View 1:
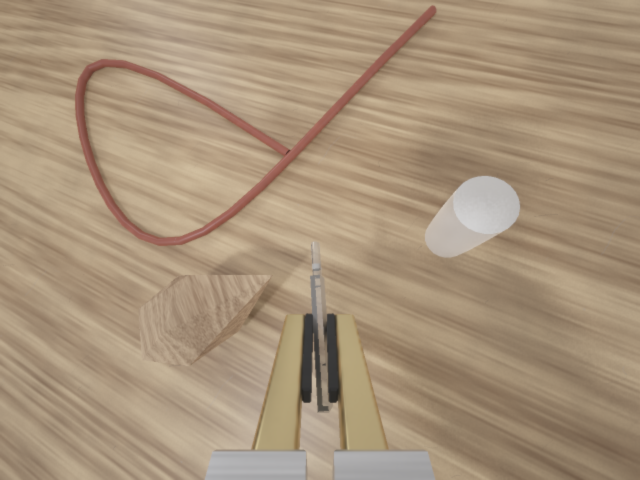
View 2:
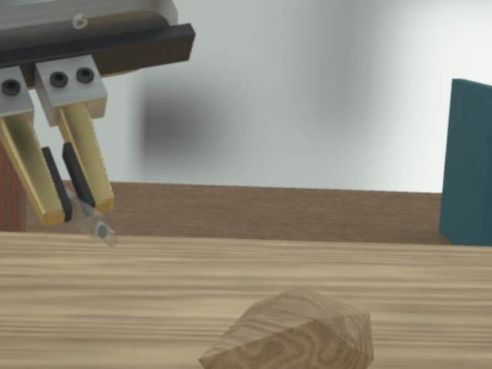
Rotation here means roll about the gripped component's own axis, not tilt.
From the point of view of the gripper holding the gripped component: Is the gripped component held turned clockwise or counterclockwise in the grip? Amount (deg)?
13 deg counterclockwise
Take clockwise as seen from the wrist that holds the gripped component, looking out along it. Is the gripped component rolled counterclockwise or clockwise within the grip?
Counterclockwise
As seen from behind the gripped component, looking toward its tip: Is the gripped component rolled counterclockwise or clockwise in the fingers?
Counterclockwise
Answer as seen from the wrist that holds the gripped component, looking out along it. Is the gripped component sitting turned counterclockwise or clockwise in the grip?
Counterclockwise
